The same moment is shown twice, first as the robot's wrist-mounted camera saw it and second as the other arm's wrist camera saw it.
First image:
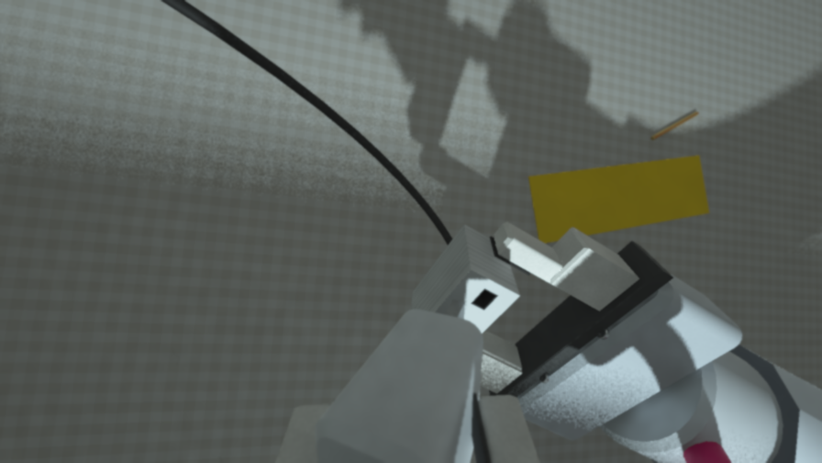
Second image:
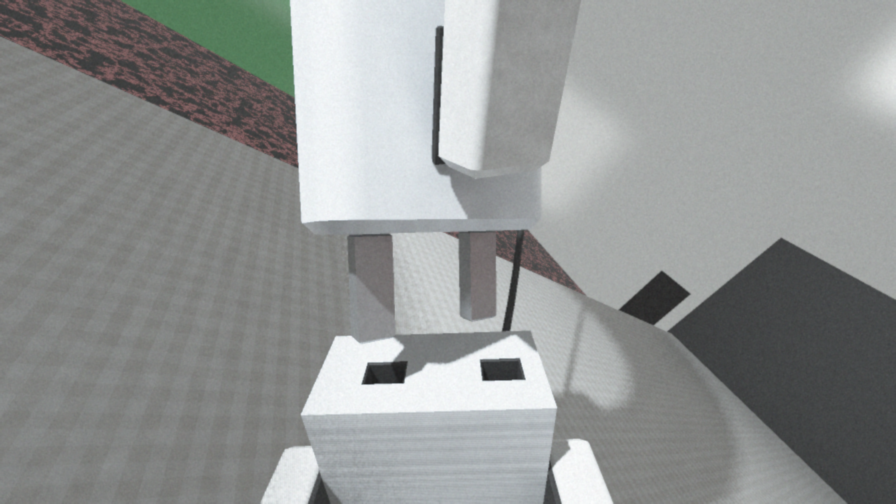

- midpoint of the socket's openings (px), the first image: [465, 319]
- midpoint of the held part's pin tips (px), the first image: [457, 337]
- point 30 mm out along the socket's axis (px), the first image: [473, 400]
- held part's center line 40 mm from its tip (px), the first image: [410, 441]
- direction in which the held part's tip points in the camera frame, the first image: [0.39, -0.27, 0.88]
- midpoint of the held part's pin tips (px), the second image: [430, 327]
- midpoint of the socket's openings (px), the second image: [443, 370]
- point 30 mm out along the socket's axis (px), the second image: [434, 221]
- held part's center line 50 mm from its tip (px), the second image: [423, 46]
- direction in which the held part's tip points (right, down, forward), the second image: [0.02, 1.00, 0.07]
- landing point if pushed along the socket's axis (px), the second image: [433, 361]
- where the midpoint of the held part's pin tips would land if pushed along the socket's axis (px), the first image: [456, 319]
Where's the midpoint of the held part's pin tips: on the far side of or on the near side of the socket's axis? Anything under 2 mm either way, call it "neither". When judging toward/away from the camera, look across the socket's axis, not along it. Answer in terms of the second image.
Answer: far side
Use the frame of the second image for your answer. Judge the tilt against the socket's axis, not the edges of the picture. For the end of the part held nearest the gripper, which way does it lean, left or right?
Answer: right
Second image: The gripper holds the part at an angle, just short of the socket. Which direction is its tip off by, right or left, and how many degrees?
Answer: Left, 3 degrees
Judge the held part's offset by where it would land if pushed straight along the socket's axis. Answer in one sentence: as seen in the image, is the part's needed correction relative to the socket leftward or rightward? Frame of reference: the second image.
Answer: Its needed correction is rightward.
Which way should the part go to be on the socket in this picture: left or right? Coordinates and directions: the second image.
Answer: right
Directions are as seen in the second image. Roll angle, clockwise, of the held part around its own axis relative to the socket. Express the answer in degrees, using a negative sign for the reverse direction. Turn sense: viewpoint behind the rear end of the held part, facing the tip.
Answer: -33
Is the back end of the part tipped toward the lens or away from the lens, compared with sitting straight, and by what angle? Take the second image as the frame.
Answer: Away from the lens, 22°
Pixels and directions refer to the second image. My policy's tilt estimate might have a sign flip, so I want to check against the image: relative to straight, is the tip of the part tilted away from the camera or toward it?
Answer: The tip is tilted toward the camera.
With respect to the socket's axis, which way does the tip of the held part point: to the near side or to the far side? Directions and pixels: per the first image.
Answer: far side
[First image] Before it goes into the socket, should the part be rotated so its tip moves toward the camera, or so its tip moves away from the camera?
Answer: It should be rotated so its tip moves toward the camera.
